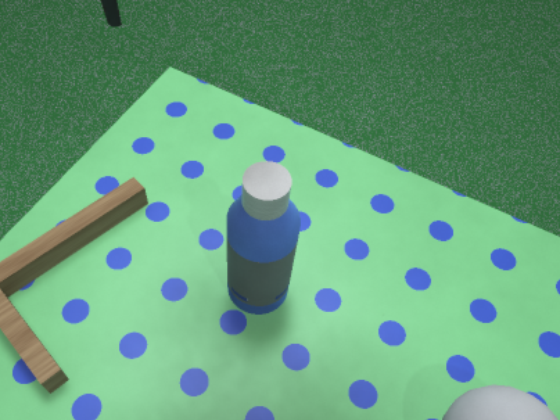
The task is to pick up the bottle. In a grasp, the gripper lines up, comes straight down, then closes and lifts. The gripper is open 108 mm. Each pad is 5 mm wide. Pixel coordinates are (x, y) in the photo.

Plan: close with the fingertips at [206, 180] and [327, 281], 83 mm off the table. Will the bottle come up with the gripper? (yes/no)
yes
